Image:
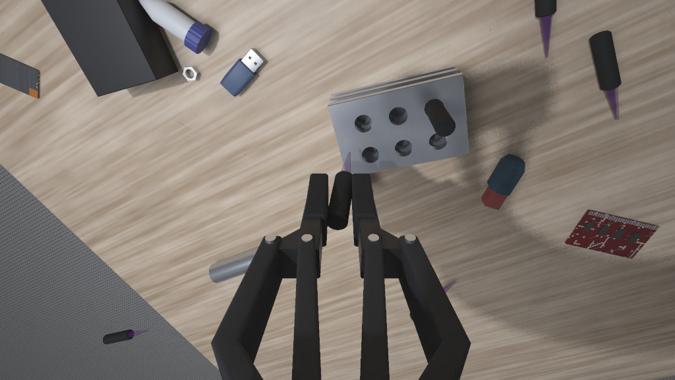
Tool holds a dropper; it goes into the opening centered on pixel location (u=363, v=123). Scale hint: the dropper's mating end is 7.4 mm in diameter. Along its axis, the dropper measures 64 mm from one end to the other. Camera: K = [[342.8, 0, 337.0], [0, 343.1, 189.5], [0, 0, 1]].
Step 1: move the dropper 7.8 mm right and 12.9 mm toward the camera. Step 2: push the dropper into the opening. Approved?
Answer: No. Tilt the dropper's back end 3 degrees right and 11 degrees toward the camera, pivoting on its tip. Then make that move, and slide it straight in.

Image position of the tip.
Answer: x=349, y=152

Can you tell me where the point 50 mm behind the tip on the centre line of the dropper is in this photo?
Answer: x=339, y=205

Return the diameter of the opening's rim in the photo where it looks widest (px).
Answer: 18 px

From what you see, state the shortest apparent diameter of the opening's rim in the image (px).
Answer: 17 px

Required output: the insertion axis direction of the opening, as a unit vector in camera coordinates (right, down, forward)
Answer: [0.08, -0.49, 0.87]

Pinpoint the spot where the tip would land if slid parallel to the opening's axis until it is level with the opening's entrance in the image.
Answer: x=350, y=140

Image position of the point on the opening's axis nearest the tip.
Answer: x=363, y=134
